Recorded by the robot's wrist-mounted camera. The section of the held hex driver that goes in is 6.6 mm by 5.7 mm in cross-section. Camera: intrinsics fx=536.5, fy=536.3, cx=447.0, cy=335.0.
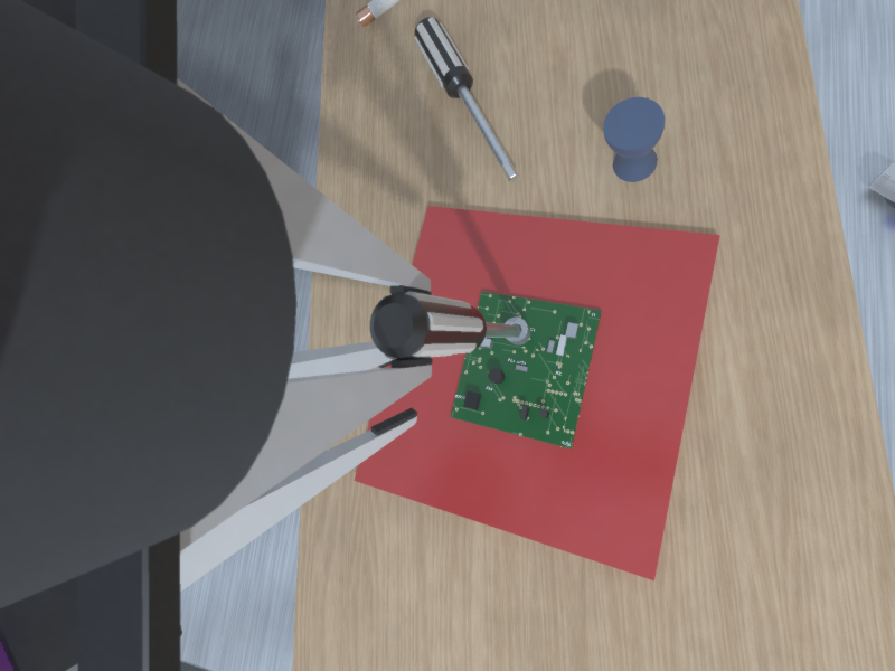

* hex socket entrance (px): (515, 329)
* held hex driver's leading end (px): (515, 331)
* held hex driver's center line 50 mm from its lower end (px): (486, 330)
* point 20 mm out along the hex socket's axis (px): (506, 320)
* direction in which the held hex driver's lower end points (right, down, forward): [0.37, 0.01, 0.93]
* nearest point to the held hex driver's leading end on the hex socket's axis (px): (511, 325)
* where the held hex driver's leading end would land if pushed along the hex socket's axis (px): (519, 335)

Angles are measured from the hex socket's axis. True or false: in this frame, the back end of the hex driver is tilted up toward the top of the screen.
False

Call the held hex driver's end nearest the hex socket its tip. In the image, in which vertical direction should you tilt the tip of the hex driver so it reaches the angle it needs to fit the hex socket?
Down

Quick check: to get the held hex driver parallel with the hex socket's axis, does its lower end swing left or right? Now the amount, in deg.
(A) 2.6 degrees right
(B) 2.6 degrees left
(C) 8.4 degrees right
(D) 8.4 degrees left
B

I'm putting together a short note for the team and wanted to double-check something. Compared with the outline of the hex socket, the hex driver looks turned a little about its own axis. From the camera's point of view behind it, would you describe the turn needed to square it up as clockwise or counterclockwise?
Clockwise

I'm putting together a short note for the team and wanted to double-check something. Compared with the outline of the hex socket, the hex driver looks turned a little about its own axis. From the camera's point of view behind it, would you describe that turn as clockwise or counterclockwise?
Counterclockwise

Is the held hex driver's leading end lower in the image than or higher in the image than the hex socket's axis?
lower

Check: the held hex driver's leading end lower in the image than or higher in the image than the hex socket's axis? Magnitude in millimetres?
lower, 4 mm
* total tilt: 12.1 degrees
